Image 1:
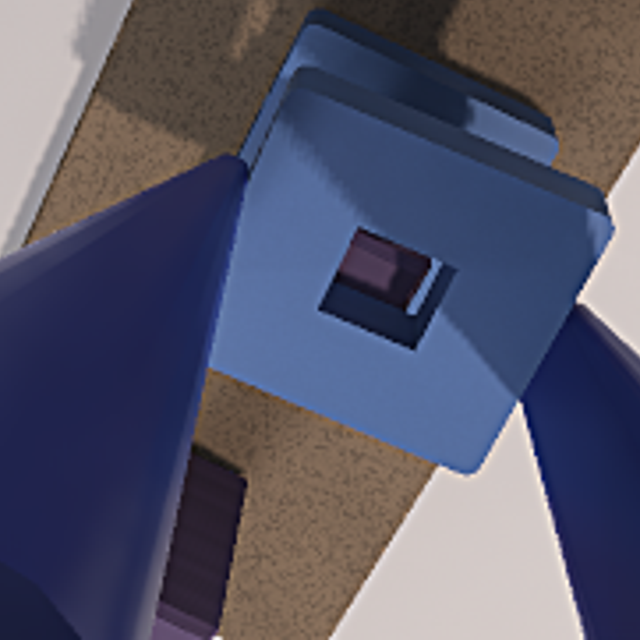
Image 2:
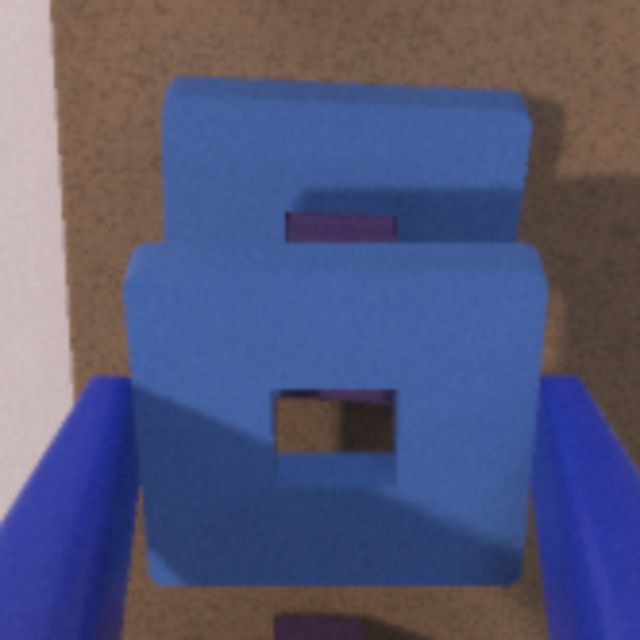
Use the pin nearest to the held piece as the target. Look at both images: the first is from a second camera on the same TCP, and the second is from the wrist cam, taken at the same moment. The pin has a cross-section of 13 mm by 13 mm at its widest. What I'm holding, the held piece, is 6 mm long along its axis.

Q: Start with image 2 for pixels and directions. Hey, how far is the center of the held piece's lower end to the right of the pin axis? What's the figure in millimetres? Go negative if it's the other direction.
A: -0.5

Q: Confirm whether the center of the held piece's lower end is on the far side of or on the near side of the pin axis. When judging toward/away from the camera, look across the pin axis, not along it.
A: far side

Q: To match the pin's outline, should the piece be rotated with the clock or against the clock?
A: with
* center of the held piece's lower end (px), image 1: (388, 256)
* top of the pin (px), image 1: (367, 289)
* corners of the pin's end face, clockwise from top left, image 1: (349, 243), (419, 276), (385, 334), (317, 301)
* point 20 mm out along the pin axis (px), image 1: (358, 419)
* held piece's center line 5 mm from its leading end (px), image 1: (387, 284)
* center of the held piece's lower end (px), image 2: (335, 406)
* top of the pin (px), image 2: (339, 361)
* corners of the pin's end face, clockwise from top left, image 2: (294, 320), (389, 324), (383, 400), (291, 396)
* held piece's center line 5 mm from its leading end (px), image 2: (335, 434)
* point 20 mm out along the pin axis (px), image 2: (340, 482)
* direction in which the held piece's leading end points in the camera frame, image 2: [0.00, -0.49, 0.87]
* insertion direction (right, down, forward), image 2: [0.00, -0.49, 0.87]
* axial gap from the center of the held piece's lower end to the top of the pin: 0.3 mm
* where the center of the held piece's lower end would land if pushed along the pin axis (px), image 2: (335, 404)
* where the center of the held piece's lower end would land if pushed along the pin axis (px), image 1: (388, 255)

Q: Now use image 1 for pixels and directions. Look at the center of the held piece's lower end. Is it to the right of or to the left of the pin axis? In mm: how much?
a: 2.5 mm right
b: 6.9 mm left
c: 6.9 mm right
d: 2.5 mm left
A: a
